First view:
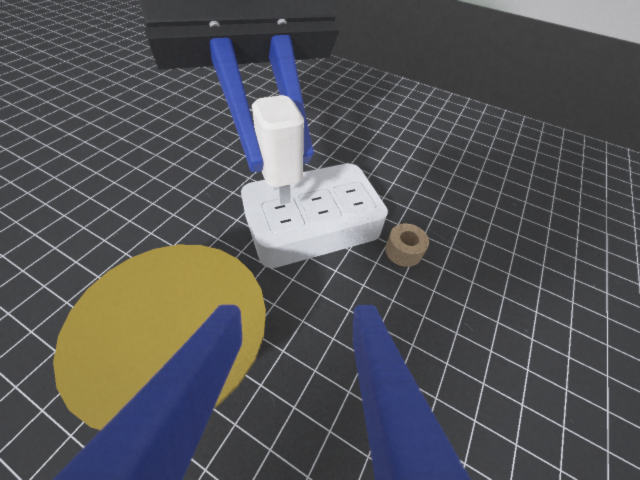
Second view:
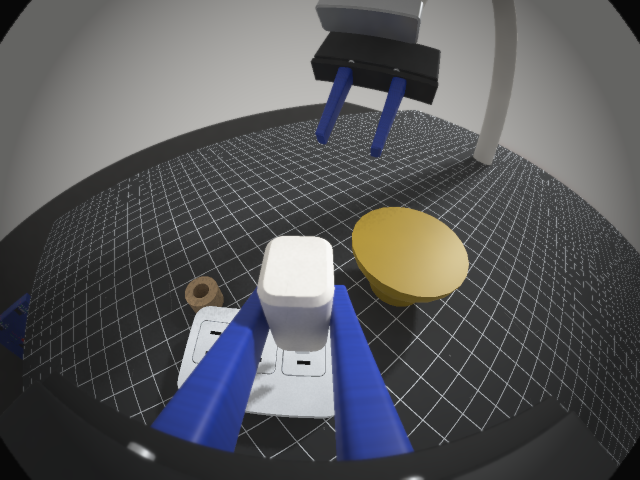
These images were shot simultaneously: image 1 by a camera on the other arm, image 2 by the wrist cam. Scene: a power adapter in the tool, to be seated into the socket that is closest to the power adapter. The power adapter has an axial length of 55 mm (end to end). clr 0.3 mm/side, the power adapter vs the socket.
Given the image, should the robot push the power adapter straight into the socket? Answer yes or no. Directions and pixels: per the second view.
Yes. It's lined up and straight, so slide it straight in.
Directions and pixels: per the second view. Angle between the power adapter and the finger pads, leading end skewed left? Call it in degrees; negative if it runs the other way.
1
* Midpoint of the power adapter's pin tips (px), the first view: (282, 196)
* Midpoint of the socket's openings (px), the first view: (282, 213)
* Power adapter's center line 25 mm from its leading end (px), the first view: (280, 162)
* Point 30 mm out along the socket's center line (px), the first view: (280, 177)
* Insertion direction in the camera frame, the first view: [-0.07, 0.60, 0.80]
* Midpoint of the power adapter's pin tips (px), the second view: (303, 340)
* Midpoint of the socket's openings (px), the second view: (304, 351)
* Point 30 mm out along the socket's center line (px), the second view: (301, 328)
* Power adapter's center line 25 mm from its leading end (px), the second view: (300, 315)
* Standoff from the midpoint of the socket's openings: 16.0 mm
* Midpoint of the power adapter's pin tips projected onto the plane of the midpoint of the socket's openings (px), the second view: (304, 351)
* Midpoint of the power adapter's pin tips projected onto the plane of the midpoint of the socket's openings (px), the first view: (282, 214)
